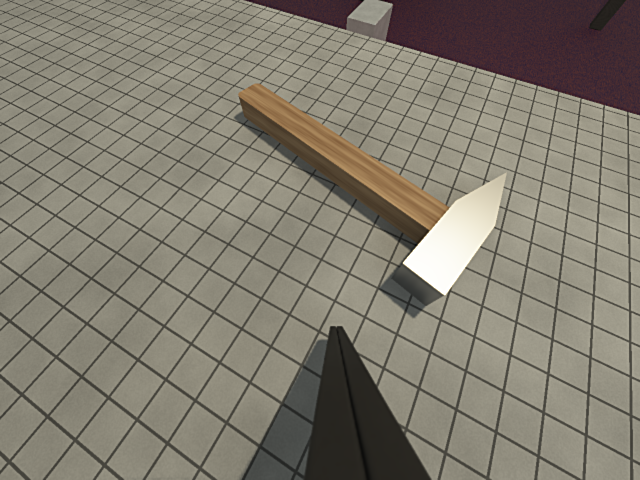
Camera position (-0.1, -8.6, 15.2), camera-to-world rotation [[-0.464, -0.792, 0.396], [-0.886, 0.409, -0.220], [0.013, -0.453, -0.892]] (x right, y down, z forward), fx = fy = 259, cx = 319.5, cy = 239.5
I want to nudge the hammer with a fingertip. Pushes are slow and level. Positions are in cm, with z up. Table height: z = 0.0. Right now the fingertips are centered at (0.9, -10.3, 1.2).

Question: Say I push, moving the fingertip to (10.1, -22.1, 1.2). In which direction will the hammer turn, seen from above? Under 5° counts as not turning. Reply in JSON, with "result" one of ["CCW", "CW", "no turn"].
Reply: {"result": "CW"}

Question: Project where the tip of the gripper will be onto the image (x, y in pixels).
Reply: (413, 142)

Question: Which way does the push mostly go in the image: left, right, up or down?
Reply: up
